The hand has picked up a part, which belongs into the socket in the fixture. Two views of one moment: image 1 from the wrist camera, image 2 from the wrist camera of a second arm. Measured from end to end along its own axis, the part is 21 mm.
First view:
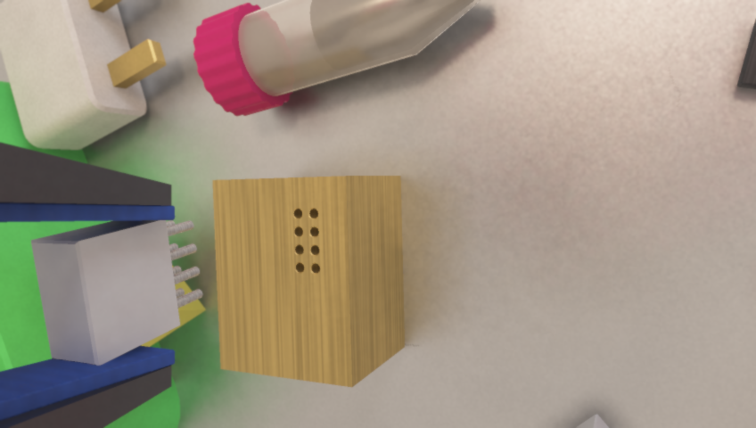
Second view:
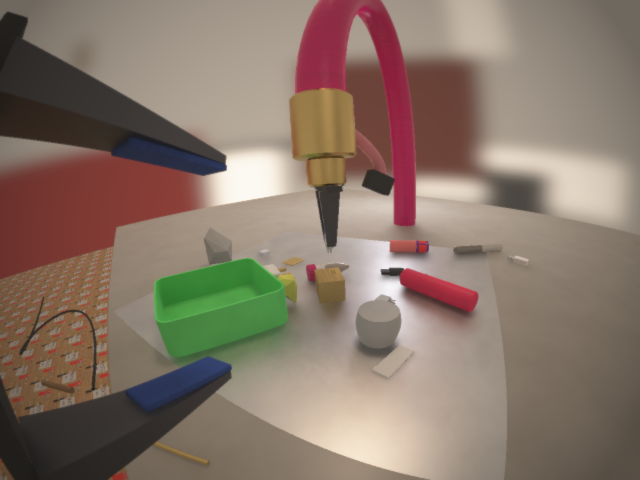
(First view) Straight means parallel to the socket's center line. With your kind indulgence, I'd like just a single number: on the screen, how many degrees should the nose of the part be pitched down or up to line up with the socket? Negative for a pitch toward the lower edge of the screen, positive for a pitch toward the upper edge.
-7°
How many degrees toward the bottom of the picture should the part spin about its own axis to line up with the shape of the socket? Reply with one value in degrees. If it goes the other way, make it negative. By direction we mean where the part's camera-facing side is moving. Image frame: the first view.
0
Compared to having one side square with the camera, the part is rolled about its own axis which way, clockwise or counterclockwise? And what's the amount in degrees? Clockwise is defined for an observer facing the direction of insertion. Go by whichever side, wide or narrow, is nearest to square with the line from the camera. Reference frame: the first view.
17 deg clockwise
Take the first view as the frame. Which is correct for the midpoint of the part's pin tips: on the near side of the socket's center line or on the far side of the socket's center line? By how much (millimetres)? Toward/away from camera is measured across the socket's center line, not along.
4.2 mm to the far side
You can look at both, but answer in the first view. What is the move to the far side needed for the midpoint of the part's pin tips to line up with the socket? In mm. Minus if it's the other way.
-4.2
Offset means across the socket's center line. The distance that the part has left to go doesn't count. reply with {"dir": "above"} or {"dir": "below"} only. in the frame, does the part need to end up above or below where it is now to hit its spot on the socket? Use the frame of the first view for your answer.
{"dir": "below"}
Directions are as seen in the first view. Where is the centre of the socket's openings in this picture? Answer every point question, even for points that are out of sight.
(306, 241)
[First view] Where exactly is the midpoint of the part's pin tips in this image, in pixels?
(185, 259)
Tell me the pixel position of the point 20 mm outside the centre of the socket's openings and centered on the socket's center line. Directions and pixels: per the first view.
(240, 254)
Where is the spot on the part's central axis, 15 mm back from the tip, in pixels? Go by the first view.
(102, 289)
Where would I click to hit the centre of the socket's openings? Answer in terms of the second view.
(333, 271)
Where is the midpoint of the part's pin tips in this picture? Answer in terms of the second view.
(329, 251)
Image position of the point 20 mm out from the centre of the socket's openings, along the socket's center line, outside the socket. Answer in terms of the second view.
(332, 256)
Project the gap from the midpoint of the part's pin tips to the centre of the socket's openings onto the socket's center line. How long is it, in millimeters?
27.6 mm
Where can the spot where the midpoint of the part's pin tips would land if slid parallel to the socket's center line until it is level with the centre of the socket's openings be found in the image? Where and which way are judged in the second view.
(329, 272)
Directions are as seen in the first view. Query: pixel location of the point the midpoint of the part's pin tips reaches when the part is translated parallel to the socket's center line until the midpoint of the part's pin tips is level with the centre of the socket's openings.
(287, 239)
